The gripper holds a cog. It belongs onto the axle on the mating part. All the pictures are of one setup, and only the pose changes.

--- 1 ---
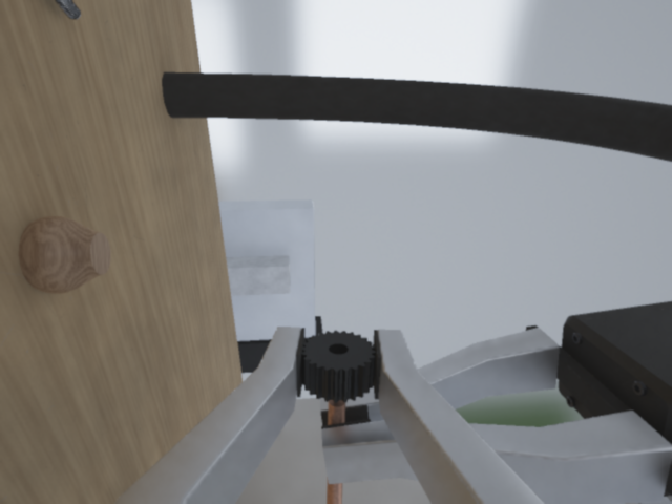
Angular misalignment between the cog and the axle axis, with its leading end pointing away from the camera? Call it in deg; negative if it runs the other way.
0
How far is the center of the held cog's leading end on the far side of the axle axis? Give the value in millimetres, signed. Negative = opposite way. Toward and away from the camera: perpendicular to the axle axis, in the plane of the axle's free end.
0

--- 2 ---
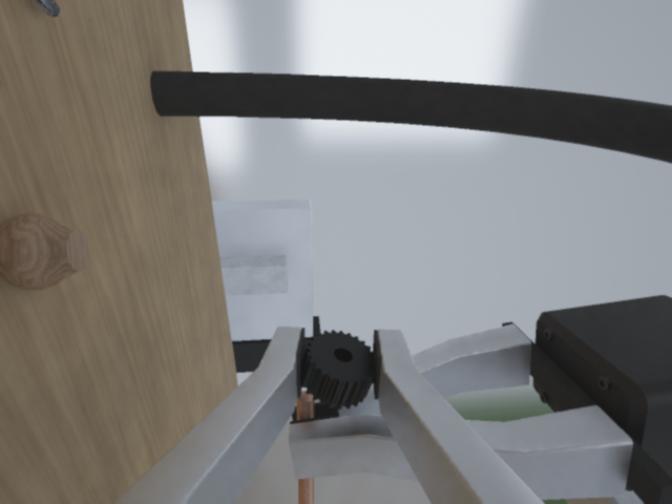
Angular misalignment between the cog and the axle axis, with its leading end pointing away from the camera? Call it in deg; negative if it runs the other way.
10

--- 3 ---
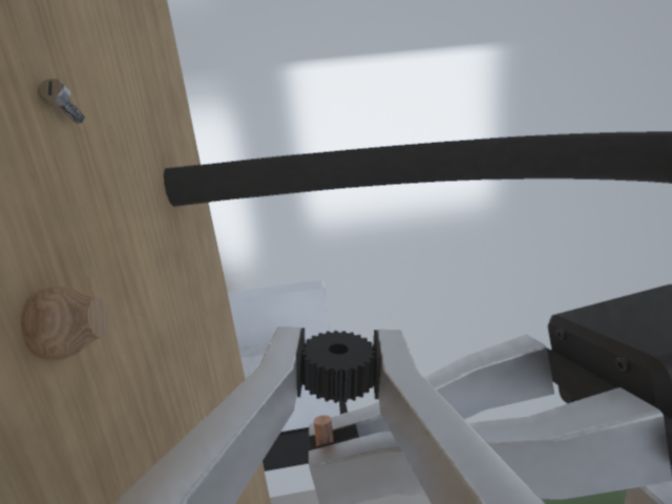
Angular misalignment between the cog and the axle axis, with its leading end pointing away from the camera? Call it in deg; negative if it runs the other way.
12
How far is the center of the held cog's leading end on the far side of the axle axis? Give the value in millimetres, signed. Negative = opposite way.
0

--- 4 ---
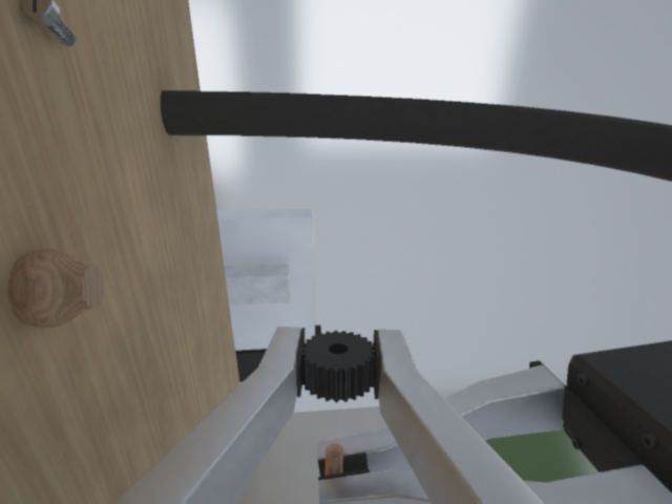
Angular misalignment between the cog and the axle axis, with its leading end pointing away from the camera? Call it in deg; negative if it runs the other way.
0
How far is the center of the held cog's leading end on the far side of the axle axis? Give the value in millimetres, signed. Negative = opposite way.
11

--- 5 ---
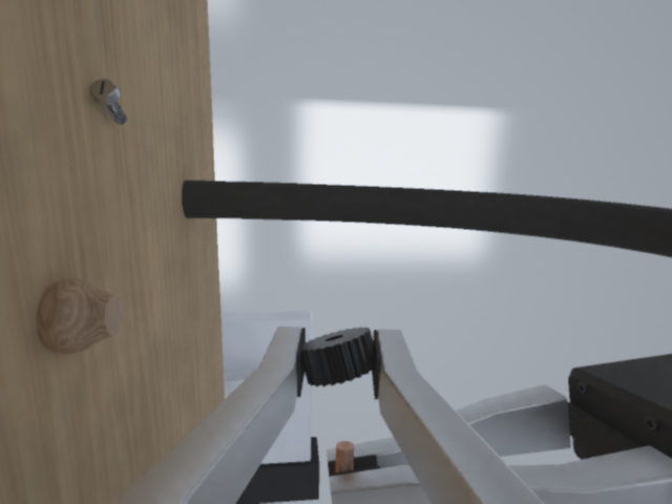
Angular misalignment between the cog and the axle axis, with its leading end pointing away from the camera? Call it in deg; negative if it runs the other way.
-3
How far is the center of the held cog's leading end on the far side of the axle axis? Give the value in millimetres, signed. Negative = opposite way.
1

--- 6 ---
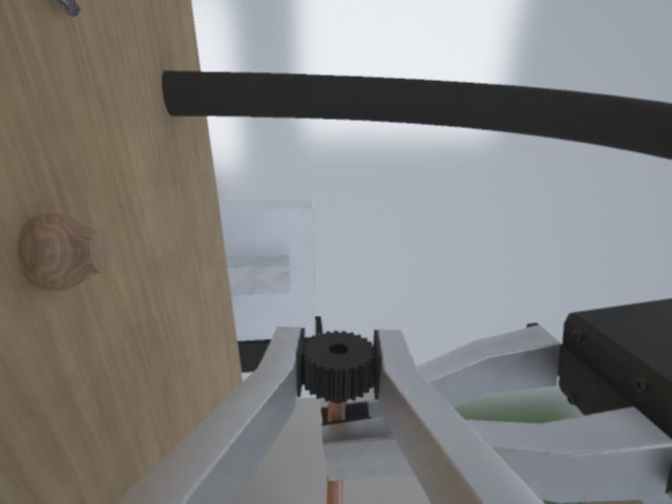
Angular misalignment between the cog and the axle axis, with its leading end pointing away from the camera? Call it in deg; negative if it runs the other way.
0
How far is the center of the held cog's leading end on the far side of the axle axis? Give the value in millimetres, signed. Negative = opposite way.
0
